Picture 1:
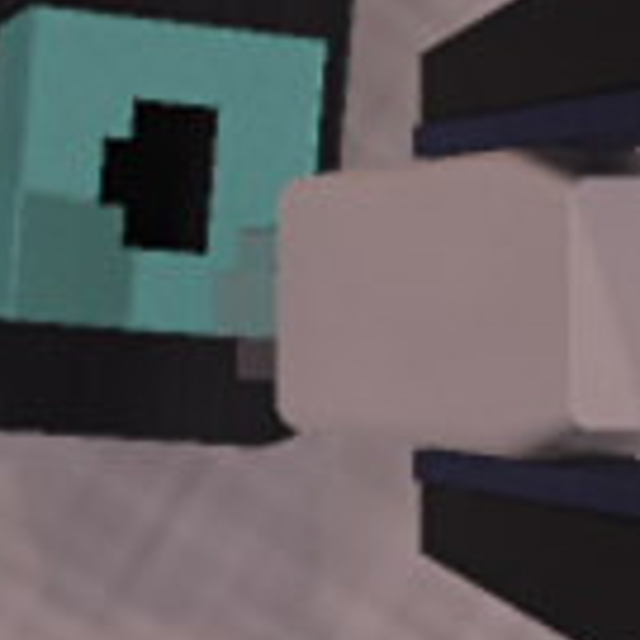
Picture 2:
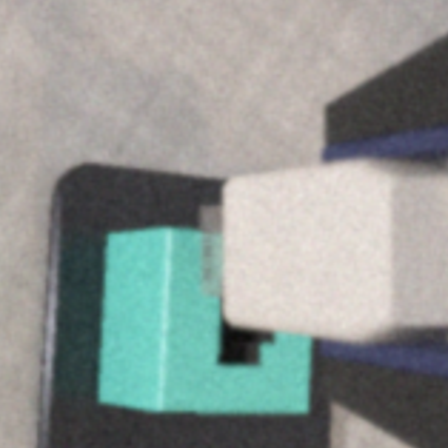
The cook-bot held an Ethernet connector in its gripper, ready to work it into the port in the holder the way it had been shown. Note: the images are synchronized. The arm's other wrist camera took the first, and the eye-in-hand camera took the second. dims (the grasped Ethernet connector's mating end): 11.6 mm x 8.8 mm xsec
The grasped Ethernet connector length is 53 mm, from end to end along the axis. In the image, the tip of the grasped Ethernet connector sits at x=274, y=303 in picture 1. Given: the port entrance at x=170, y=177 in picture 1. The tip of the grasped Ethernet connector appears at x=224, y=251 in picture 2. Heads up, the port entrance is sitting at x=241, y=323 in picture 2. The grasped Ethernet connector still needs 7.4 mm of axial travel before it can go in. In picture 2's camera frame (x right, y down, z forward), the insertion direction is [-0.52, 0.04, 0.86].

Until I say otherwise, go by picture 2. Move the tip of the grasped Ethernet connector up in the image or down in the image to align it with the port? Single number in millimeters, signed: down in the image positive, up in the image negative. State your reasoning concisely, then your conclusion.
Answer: Leading end at x=224, y=251, port at x=241, y=323
Gap along the axis ≈ 7.4 mm
Pushed straight in, it lands at x=197, y=253
Its miss has a component of 71.2 px up in the image
Scale that way ≈ 7.12 px/mm
Offset = 71.2 / 7.12 = 10.0 mm
Answer: 10.0
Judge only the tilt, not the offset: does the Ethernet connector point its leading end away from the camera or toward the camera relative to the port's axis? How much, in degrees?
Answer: 7 degrees away
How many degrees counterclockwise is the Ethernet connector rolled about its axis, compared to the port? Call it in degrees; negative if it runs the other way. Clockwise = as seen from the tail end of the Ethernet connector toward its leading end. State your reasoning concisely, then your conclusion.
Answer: Across its leading end, its midline runs from x=224, y=207 to x=224, y=294
Matched to the port, that would run from x=227, y=208 to x=221, y=294
So it's rolled about 4° counterclockwise
Answer: 4
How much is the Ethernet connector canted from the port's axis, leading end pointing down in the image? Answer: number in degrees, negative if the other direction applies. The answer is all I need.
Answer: -2
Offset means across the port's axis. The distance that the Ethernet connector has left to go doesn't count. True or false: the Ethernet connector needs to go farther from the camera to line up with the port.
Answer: True
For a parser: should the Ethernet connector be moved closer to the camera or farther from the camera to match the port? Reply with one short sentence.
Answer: It should be moved farther from the camera.
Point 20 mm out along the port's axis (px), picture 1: x=233, y=171
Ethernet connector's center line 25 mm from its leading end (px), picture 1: x=420, y=303
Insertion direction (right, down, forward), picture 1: [-0.28, -0.04, 0.96]
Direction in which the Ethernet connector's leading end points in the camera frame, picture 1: [-0.40, 0.00, 0.91]
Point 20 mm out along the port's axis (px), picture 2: x=321, y=325
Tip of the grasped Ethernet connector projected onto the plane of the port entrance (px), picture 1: x=250, y=300
